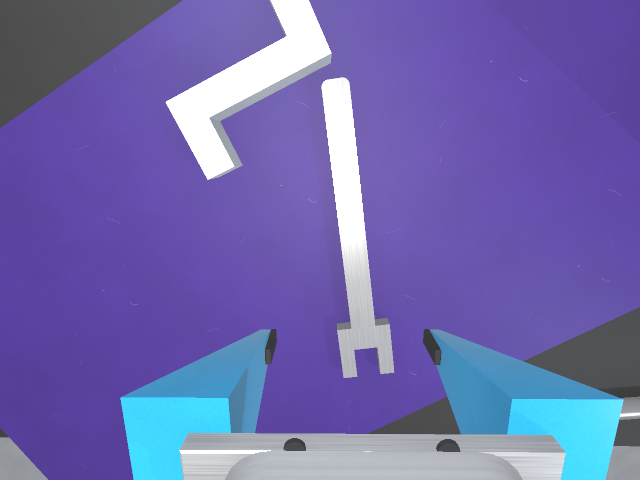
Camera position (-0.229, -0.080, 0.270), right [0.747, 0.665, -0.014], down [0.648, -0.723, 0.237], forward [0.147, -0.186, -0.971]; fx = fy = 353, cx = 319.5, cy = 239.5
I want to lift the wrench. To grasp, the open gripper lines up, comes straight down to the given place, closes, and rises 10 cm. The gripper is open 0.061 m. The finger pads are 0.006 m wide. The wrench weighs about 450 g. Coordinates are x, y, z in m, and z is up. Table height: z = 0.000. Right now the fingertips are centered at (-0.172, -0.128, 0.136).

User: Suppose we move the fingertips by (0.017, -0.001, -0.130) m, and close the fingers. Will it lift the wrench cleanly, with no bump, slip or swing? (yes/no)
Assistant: yes
